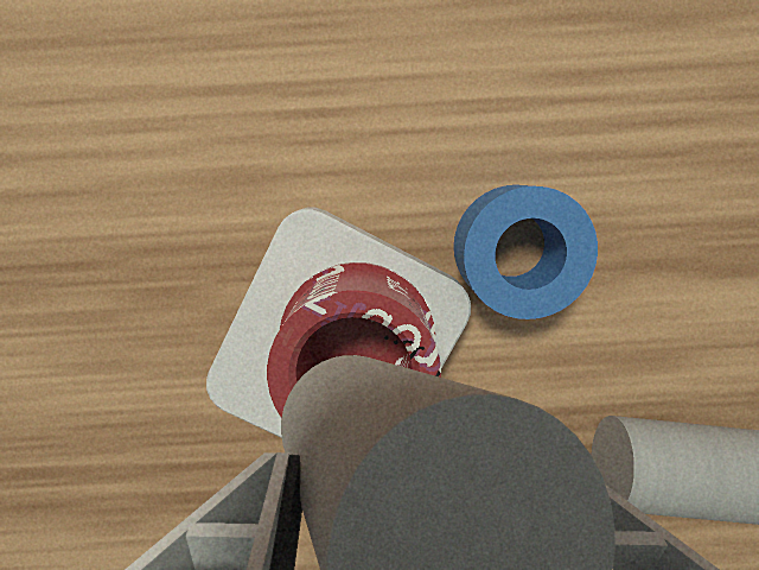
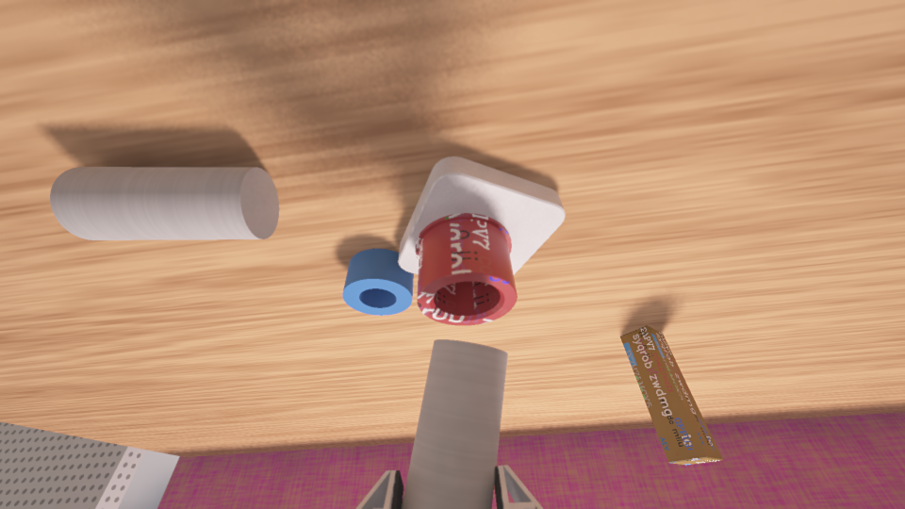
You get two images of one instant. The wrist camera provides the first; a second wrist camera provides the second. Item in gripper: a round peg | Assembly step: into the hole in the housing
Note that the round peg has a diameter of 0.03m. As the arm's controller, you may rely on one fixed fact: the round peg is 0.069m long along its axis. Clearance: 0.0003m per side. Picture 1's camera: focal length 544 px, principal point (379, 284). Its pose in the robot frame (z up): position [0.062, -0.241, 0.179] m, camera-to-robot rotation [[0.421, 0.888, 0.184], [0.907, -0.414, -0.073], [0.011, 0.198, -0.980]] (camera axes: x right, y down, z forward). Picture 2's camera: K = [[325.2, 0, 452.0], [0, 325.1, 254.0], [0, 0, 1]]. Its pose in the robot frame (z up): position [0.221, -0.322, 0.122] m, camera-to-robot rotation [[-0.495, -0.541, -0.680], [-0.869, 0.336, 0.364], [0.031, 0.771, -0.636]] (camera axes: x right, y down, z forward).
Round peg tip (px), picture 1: (350, 424)
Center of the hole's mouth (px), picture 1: (354, 376)
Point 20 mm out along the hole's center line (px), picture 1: (351, 408)
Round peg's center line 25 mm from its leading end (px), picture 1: (376, 449)
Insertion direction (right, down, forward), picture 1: [-0.01, -0.20, 0.98]
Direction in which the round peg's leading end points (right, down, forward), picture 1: [-0.24, 0.07, 0.97]
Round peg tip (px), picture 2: (470, 348)
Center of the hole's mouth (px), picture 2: (467, 302)
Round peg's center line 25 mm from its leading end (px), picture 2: (460, 416)
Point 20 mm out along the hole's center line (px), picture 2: (470, 344)
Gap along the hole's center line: 22.5 mm
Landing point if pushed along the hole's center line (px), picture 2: (467, 299)
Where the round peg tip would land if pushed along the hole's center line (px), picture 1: (353, 385)
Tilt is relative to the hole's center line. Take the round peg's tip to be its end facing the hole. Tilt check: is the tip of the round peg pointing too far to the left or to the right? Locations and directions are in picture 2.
right
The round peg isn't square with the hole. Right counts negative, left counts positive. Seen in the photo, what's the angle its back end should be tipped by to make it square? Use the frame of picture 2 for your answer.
-12.9°
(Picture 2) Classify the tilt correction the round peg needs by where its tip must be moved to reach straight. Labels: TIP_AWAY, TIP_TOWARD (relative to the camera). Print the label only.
TIP_AWAY
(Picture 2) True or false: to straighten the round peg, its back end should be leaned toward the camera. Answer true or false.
true
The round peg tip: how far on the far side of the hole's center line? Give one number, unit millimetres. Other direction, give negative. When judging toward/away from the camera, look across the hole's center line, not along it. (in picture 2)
-2.5
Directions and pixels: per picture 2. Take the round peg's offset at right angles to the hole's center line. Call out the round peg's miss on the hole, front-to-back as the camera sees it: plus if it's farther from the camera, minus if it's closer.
-2.5 mm
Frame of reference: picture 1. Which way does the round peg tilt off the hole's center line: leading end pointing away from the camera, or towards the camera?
Away
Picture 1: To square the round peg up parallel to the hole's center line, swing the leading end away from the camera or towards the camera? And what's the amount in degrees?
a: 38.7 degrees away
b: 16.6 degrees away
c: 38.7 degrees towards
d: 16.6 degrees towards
d
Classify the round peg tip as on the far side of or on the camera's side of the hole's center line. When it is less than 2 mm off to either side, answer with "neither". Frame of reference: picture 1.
Far side
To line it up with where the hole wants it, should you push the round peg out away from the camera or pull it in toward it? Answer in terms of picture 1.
Pull in
